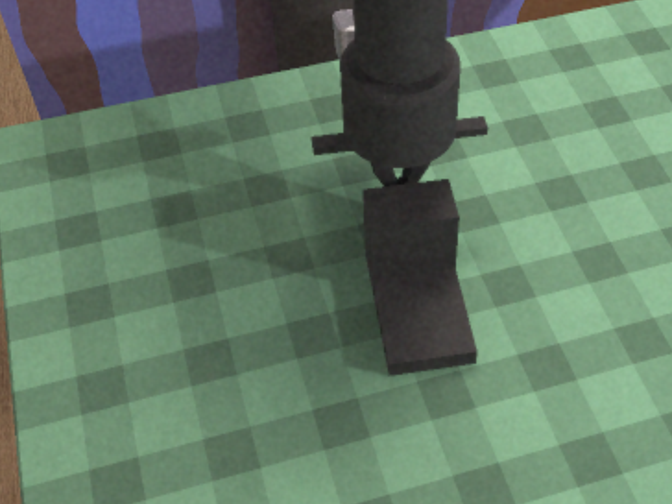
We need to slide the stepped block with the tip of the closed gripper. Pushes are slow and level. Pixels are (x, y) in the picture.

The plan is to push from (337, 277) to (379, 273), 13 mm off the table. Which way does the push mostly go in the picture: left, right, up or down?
right

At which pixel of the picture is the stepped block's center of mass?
(413, 261)

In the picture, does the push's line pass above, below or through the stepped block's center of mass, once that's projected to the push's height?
Through it

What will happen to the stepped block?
It slides along with almost no turn.
